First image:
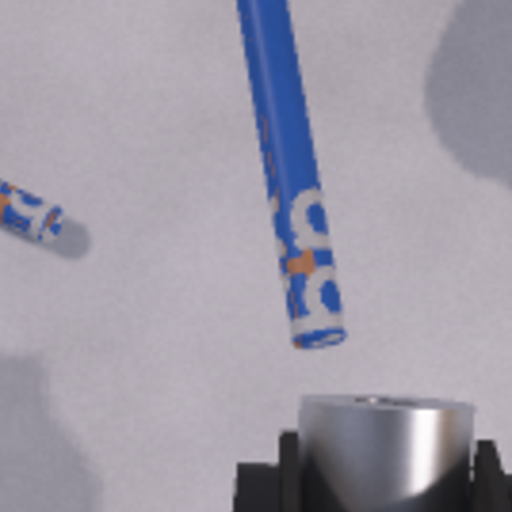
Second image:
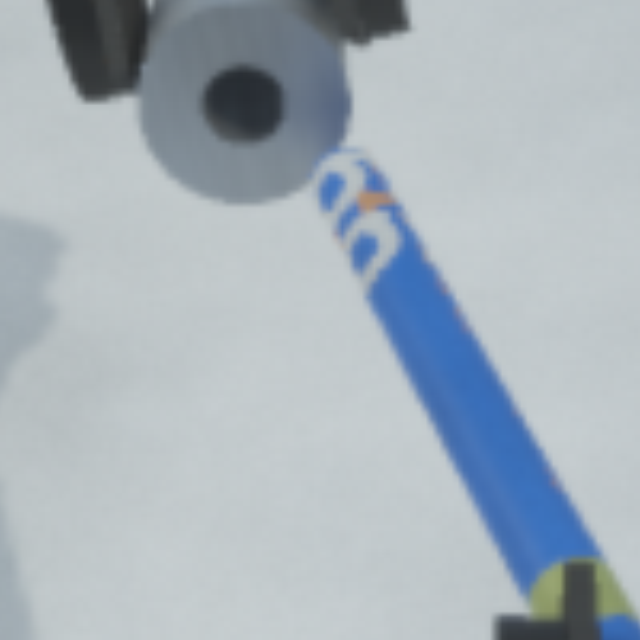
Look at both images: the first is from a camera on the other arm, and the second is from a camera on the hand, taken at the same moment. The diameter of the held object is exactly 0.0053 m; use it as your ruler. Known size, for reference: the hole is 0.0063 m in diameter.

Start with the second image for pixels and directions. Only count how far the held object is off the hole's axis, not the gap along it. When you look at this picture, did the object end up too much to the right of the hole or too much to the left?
right
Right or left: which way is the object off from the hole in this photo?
It's off to the right.
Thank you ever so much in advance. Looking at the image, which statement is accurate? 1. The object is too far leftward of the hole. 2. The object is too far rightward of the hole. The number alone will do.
2
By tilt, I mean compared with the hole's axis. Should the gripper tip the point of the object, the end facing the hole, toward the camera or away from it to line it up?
Away from it
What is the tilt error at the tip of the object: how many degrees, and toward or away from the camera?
11° toward the camera
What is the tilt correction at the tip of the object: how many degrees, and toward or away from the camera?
11° away from the camera
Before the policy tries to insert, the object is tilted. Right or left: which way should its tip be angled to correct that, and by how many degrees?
Right, 15 degrees
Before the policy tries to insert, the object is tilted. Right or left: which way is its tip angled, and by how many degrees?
Left, 15 degrees
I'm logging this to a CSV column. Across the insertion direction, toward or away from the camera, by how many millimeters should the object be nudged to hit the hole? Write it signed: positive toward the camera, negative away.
3.8
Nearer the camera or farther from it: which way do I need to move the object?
Nearer the camera.
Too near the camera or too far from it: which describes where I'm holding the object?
Too far from it.
